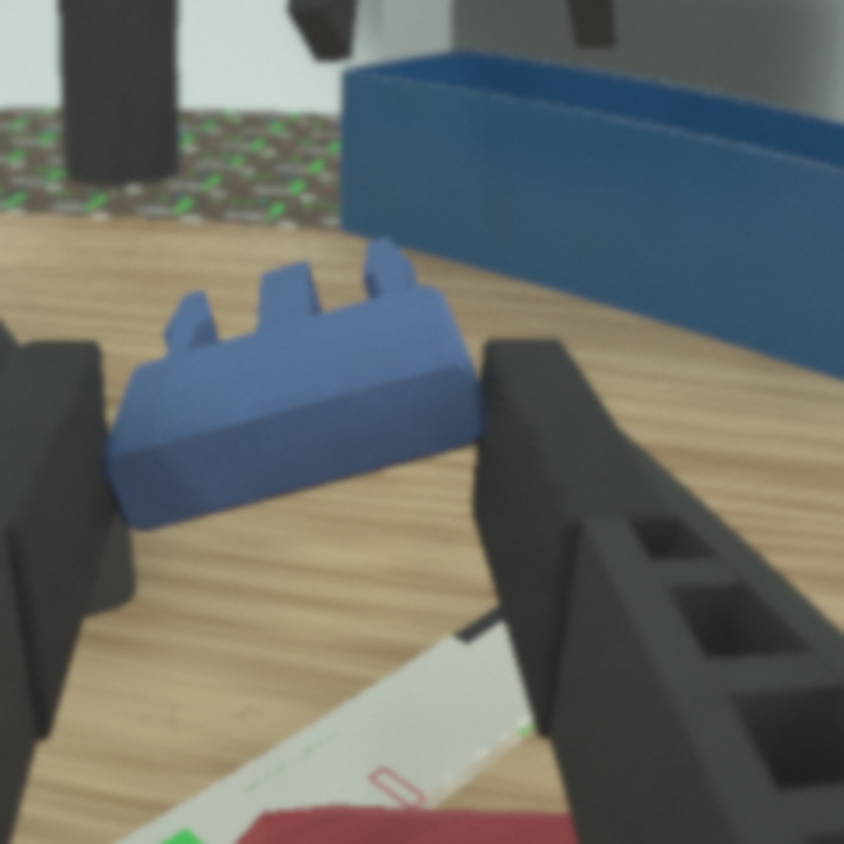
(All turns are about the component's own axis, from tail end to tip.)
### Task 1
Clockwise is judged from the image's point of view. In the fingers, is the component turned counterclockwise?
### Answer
Yes
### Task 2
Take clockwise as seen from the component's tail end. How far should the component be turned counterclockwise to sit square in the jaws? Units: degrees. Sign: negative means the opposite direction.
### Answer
-16
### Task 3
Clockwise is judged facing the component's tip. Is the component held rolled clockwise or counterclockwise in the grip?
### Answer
Clockwise
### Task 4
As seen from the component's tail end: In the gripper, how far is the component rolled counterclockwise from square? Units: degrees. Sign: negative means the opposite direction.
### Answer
16
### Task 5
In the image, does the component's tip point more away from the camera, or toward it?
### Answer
Away
